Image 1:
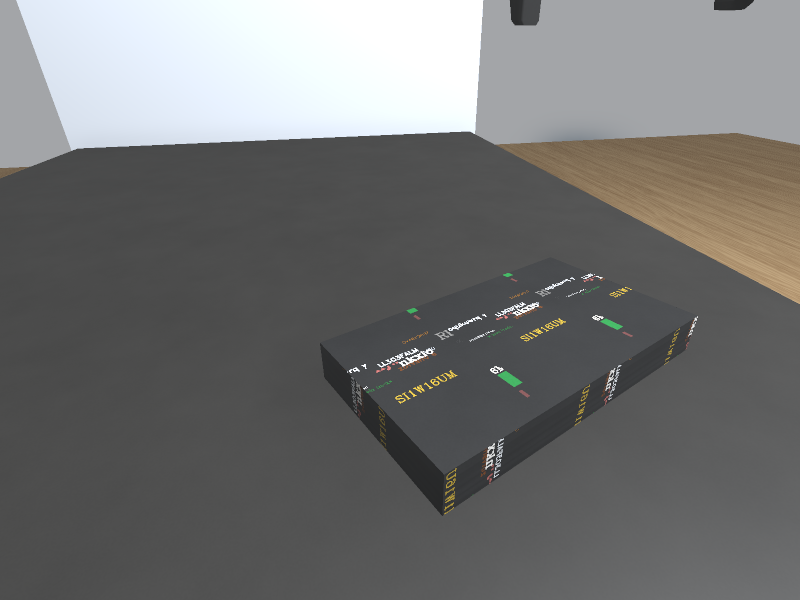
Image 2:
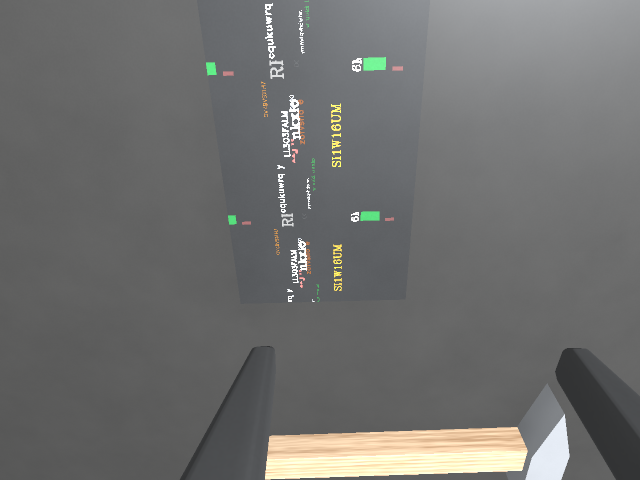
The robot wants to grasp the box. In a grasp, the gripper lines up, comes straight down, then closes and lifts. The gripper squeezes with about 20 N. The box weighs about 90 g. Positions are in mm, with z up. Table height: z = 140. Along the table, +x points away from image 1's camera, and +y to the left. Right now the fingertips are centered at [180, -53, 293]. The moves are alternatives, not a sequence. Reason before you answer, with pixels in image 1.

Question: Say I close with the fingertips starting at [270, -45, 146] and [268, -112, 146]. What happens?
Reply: Open fingertips: [492, 291] and [594, 291]
Their height above the table: 6 mm
Way in: clear.
The fingers overlap it by 16 mm from their tips.
They meet a corner or a slope.
That's too steep for friction to hold.
Answer: It slips out as the fingers close.

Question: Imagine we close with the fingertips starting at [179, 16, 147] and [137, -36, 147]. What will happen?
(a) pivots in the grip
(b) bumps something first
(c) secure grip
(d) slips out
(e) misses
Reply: Open fingertips: [400, 380] and [530, 447]
Their height above the table: 7 mm
Way in: a finger hits the box at [403, 352].
Answer: b

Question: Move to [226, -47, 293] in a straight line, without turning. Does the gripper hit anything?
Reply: Path of the gripper's tip: [608, 18] to [547, 26]
Height above the table: 153 mm to 153 mm
Nothing is in the way.
Answer: No
